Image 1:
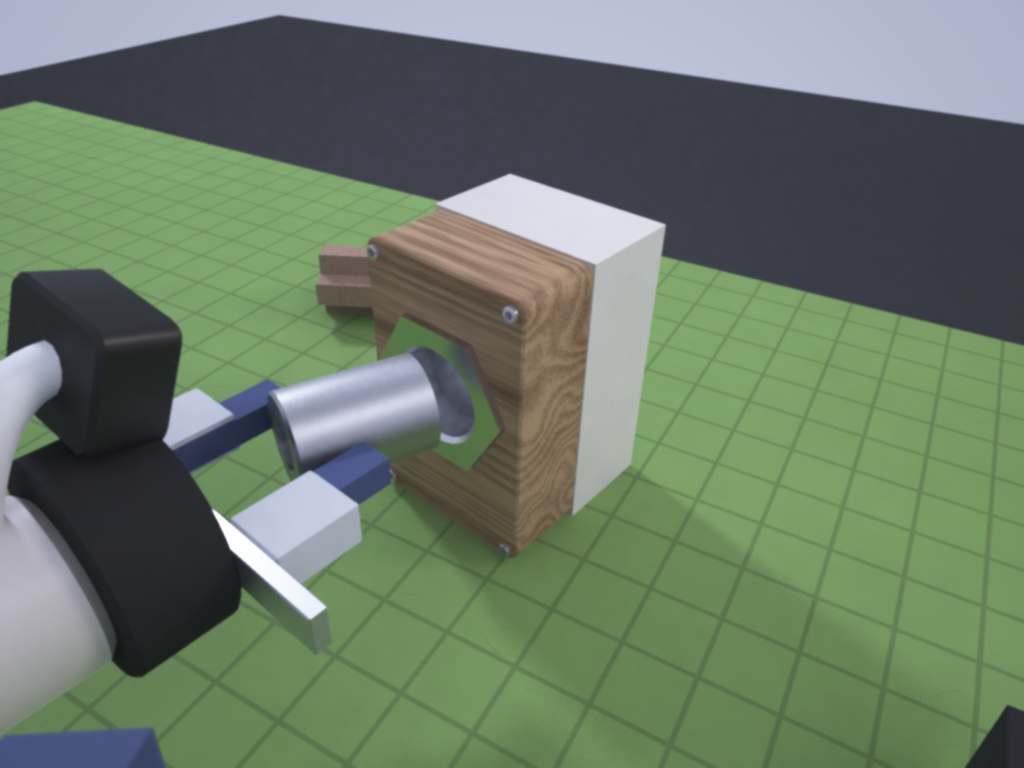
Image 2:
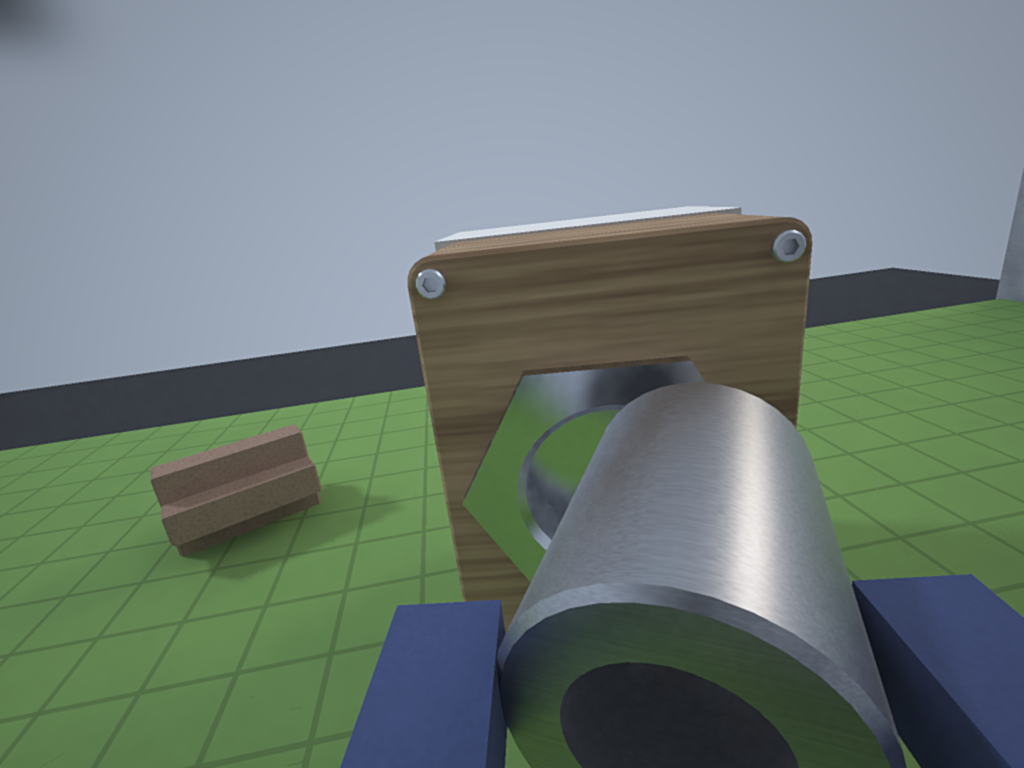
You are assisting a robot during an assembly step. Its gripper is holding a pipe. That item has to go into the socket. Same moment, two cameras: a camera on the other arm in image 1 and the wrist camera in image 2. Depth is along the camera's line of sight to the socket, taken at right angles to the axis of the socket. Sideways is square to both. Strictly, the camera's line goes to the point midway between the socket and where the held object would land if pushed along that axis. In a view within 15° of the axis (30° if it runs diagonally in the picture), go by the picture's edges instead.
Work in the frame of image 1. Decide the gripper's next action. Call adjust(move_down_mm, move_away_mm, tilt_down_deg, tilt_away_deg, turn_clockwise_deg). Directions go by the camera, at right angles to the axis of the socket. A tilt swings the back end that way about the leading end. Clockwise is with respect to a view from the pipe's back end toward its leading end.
adjust(1.3, 19.6, 14, -14, 0)

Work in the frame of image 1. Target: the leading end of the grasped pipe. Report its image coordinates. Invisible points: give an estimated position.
(418, 401)

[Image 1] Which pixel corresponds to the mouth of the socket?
(434, 395)

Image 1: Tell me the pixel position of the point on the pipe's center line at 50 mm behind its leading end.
(284, 442)

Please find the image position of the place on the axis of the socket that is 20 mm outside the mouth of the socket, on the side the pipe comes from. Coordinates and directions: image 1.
(398, 418)

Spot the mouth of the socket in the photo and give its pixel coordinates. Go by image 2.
(612, 493)

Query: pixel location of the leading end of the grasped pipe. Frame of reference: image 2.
(697, 478)

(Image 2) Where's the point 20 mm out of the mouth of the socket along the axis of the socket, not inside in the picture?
(627, 549)

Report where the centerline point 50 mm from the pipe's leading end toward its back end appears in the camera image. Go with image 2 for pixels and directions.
(671, 748)

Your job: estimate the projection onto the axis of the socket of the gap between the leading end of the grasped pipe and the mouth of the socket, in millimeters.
20.3 mm

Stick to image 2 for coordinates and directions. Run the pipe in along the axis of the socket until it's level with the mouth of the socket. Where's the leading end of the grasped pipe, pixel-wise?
(669, 430)

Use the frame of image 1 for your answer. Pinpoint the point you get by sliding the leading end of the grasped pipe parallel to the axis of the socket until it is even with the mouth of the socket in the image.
(457, 377)
